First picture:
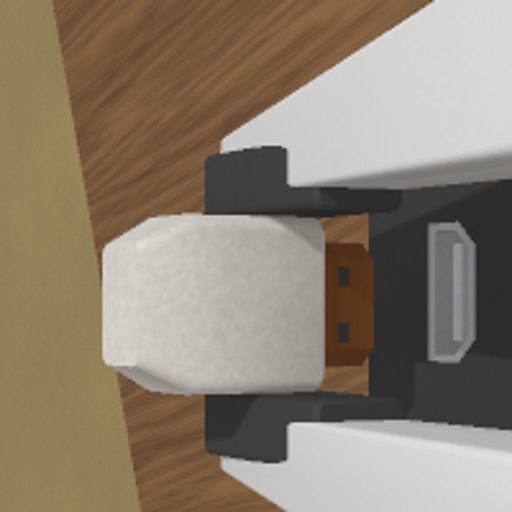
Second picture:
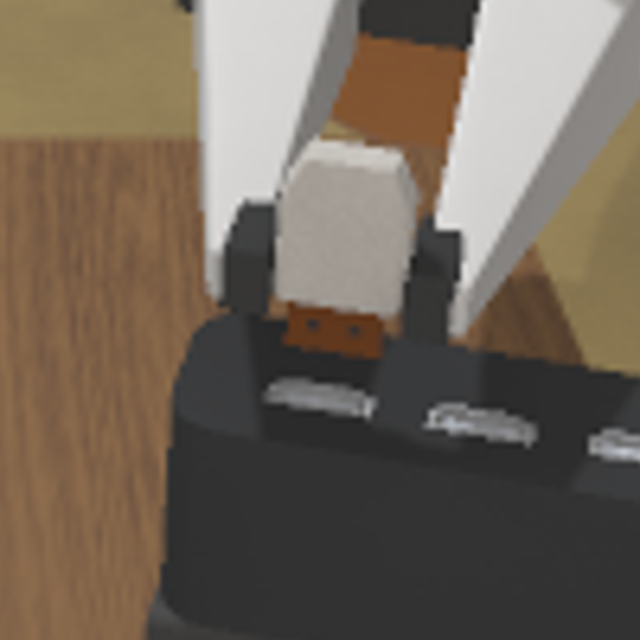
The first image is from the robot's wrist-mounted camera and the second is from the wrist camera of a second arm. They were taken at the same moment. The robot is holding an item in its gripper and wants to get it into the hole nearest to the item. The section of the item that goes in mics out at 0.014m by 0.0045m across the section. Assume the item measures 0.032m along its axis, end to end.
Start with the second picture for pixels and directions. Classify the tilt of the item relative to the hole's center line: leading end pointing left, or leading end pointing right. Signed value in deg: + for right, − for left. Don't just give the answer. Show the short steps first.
Leading end at (334, 344)
30 mm back along its center line: (352, 165)
If it were straight, that would be at (352, 168)
The difference has a component of 0.4 px right
At about 7.11 px/mm, that's 0.4 / 7.11 = 0.1 mm
Its back end leans asin(0.1 / 30) = 0° that way
Final answer: 0
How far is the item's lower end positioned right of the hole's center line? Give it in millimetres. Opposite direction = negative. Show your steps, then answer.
Leading end at (334, 344), hole at (320, 396)
Gap along the axis ≈ 11.0 mm
Pushed straight in, it lands at (327, 405)
Its miss has a component of 8.1 px right
Scale that way ≈ 6.62 px/mm
Offset = 8.1 / 6.62 = 1.2 mm
Final answer: +1.2
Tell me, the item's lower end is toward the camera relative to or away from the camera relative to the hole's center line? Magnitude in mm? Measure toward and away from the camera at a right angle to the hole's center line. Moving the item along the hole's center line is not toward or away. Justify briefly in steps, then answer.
The second picture: leading end at (334, 344), hole at (320, 396)
The first picture: leading end at (360, 304), hole at (451, 292)
Let g be the gap along the axis, d the offset away from the second picture's camera, and s the offset to the right in the second picture
s ≈ 1.2 mm
In the second picture it looks 7.8 mm out along the axis: 0.82 g + 0.57 d = 7.8
In the first picture it looks 9.2 mm out along the axis: 0.71 g - 0.7 d - 0.08 s = 9.2
Solving: g = 11.0 mm, d = -2.1 mm
Final answer: Toward, 2.1 mm
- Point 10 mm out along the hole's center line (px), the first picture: (380, 292)
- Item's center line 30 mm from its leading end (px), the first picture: (133, 304)
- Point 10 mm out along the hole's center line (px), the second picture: (326, 342)
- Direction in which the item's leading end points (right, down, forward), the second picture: [-0.04, 0.83, 0.55]
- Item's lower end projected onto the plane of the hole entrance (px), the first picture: (438, 304)
